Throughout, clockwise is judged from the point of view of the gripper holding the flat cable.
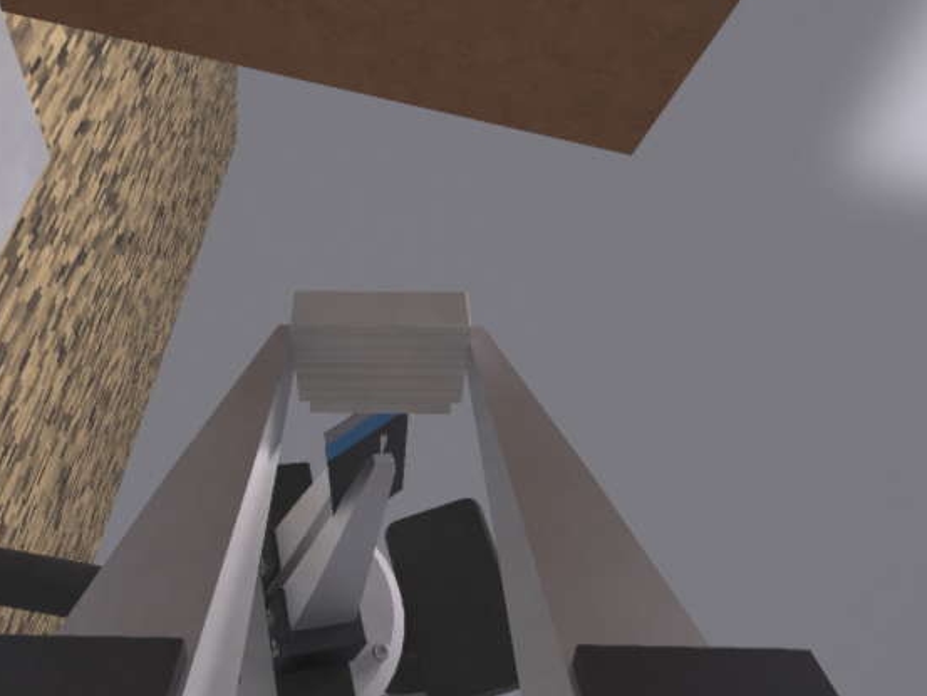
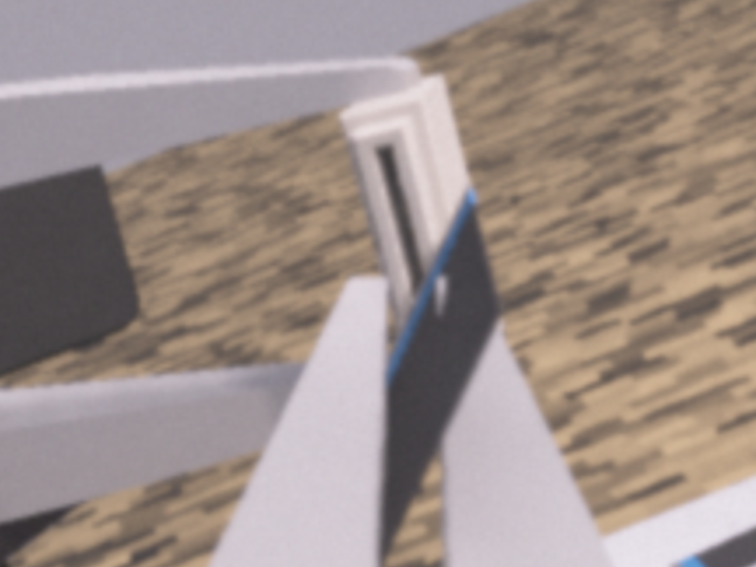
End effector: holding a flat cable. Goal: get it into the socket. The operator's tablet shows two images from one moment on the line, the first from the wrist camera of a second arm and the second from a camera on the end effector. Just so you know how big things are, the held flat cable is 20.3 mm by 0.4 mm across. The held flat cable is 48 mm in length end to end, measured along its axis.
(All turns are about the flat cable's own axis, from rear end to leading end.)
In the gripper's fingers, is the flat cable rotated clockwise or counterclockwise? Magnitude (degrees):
Clockwise, 24 degrees
